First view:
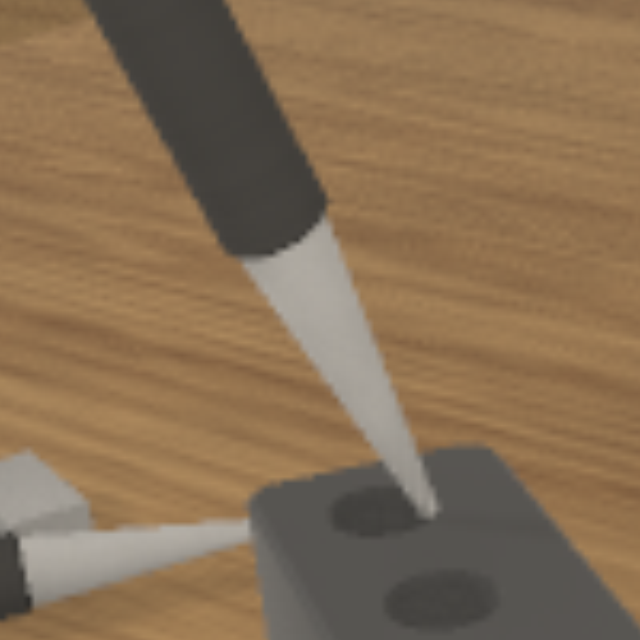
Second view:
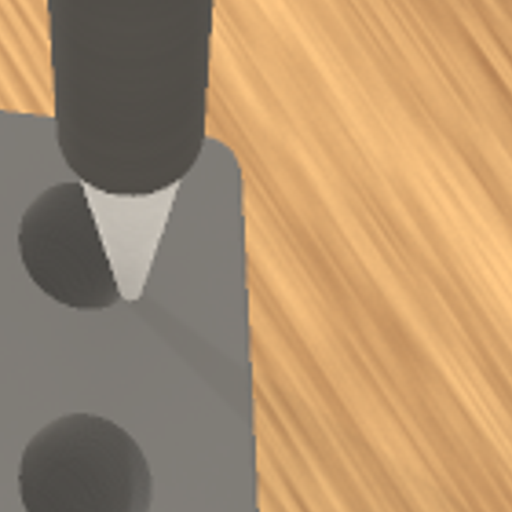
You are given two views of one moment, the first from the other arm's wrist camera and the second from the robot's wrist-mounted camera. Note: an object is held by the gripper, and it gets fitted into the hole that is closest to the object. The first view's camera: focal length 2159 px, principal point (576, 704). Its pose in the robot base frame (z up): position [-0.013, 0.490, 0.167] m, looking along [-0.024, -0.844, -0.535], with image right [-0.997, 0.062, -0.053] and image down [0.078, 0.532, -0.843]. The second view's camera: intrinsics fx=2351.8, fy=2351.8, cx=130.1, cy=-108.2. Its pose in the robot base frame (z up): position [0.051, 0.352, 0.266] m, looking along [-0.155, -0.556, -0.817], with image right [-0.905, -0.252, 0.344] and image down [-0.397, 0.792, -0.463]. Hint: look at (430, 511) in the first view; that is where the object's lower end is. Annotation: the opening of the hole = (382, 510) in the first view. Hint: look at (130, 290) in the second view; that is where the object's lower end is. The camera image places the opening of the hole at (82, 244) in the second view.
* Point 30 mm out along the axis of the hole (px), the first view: (356, 286)
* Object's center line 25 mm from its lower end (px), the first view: (343, 349)
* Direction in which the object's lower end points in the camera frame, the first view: [0.37, 0.72, 0.59]
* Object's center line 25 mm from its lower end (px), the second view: (130, 201)
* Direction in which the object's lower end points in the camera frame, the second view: [0.00, 0.49, 0.87]
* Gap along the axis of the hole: 1.0 mm
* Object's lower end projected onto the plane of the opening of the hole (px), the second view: (127, 293)
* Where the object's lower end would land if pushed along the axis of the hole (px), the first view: (430, 518)
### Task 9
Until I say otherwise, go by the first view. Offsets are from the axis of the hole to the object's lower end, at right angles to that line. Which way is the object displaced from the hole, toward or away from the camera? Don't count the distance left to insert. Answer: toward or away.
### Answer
toward
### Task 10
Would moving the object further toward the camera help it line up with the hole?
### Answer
No
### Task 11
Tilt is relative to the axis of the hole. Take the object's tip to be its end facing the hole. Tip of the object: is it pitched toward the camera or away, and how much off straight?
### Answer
Away, 5°
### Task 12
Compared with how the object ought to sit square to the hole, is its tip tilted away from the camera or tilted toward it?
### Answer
Away from the camera
